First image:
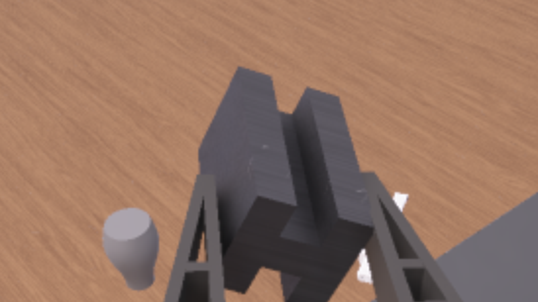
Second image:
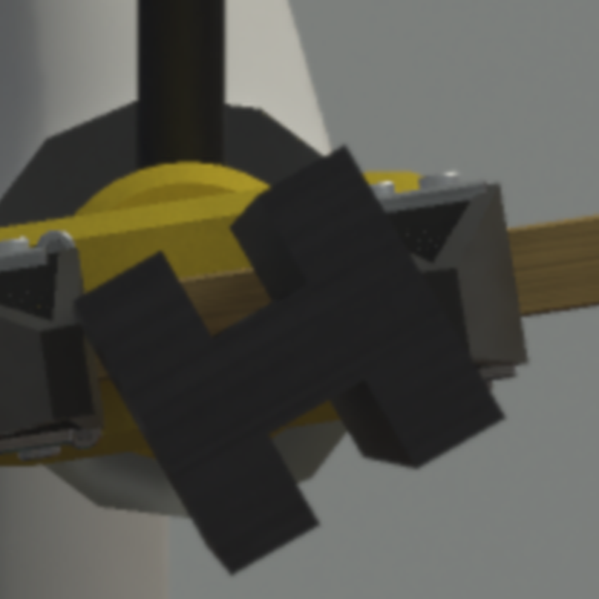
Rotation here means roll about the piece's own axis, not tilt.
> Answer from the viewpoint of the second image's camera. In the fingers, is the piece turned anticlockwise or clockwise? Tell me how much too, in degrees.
21° anticlockwise
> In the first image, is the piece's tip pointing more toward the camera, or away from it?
Away
